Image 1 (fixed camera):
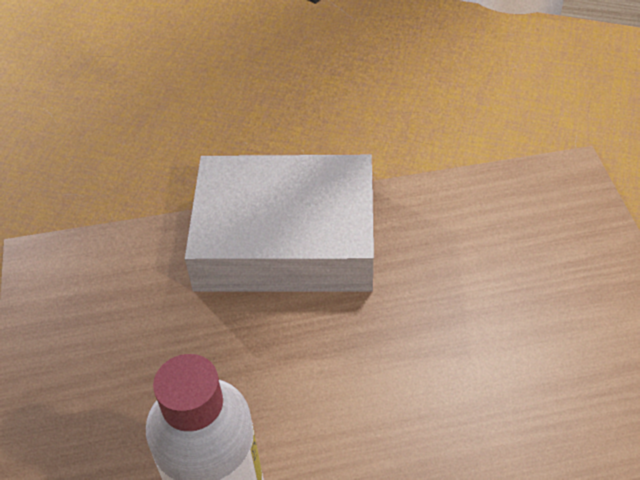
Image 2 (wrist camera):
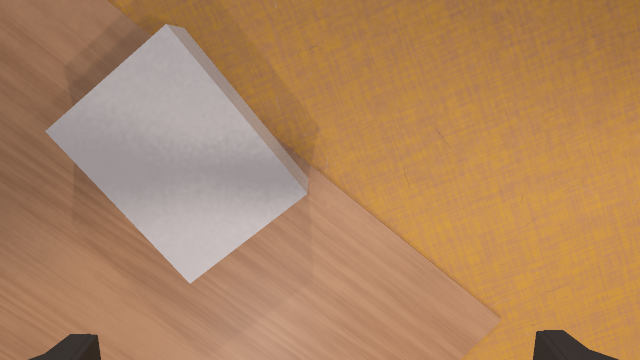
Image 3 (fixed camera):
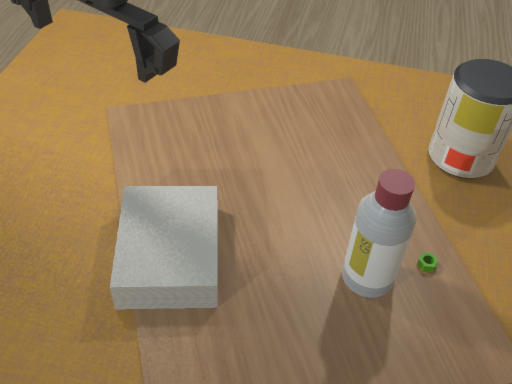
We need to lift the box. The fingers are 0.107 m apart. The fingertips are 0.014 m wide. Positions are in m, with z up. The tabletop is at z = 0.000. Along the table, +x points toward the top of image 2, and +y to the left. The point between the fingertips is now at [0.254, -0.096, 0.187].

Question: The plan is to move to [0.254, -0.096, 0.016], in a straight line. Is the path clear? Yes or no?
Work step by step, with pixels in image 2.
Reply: Path of the gripper's tip: [317, 356] to [316, 180]
Height above the table: 0.187 m to 0.016 m
After 0.153 m, a finger hits the box at [220, 200].
Answer: No

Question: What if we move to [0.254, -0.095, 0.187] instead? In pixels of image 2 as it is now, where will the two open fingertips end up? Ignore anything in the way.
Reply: [96, 358] and [527, 354]

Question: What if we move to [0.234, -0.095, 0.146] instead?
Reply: [160, 336] and [470, 333]

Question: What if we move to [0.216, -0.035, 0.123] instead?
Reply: [32, 343] and [300, 341]
